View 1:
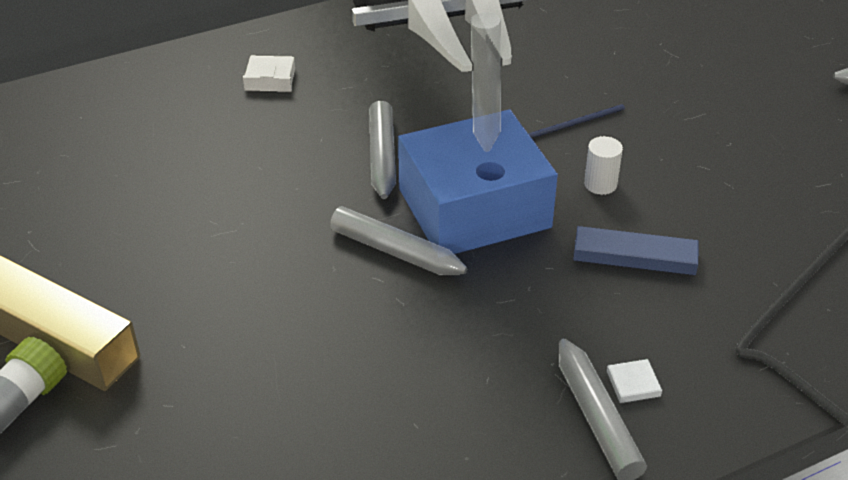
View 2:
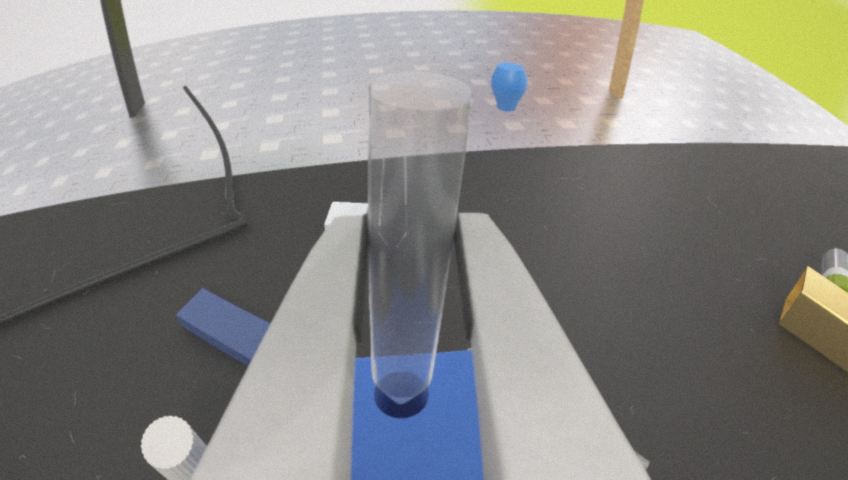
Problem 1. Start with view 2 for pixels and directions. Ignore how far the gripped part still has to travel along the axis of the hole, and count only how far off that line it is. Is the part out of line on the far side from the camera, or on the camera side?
On the camera side, 7.5 mm.

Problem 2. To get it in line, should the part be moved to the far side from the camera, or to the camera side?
To the far side from the camera, 7.5 mm.

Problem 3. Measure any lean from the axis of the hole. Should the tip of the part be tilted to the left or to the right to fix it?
The tip should be tilted to the right.

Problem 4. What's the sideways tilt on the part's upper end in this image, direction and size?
Right, 2.8°
